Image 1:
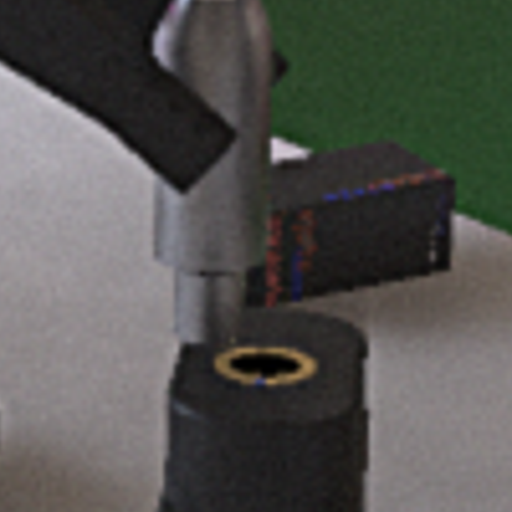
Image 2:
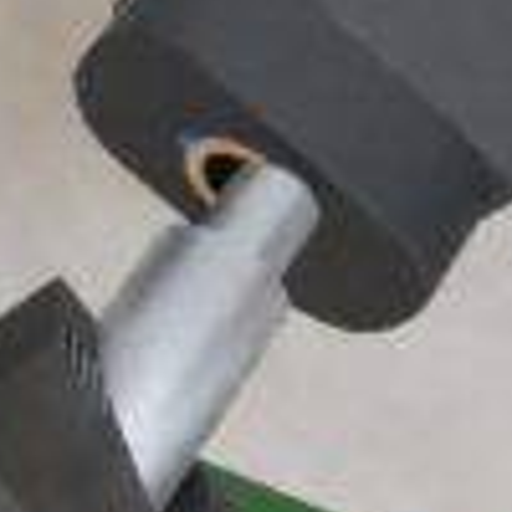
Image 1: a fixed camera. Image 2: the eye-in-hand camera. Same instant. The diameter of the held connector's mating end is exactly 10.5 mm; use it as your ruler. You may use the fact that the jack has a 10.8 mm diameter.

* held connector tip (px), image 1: [207, 341]
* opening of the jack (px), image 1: [264, 364]
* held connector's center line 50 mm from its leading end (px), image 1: [215, 17]
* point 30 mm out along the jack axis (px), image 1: [271, 172]
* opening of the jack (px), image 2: [241, 186]
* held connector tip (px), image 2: [283, 188]
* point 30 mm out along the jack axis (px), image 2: [104, 380]
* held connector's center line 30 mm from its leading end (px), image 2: [143, 390]
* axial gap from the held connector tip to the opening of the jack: 0.22 cm
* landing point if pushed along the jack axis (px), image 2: [293, 174]
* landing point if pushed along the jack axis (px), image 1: [207, 355]

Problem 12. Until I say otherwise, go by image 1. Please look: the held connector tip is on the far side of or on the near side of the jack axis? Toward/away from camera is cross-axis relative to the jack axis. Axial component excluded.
far side

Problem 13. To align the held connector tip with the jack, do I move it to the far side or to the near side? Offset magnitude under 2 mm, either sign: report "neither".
near side
